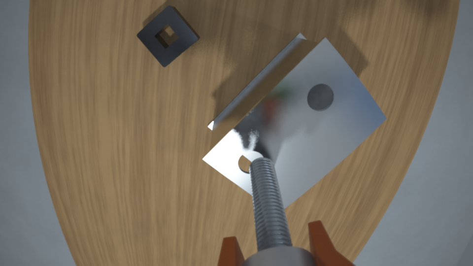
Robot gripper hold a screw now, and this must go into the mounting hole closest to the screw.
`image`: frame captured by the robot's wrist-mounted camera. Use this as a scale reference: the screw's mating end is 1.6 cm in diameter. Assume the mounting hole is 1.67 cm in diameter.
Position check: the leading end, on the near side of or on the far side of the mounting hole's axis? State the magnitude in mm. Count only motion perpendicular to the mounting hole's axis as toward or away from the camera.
Far side, 4.2 mm
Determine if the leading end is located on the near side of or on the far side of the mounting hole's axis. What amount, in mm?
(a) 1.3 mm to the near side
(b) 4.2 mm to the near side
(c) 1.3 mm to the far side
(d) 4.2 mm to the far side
d
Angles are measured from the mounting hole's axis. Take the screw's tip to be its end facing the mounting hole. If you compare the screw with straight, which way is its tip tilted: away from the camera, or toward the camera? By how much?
Toward the camera, 3 degrees
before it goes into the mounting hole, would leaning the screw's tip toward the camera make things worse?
yes
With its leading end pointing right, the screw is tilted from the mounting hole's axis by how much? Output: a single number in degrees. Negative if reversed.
2
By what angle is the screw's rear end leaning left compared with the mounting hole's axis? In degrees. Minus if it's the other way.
2
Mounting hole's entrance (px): (251, 162)
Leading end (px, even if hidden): (261, 167)
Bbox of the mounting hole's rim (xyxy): [237, 151, 264, 174]
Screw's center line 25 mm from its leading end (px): (266, 193)
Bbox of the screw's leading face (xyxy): [250, 157, 273, 176]
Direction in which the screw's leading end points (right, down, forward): [-0.02, -0.47, 0.88]
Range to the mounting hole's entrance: 15.7 cm
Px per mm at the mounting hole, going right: 1.6
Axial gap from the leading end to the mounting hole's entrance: 0.6 mm
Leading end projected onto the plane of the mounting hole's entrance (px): (261, 166)
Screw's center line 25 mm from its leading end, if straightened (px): (267, 191)
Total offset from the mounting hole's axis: 7.2 mm
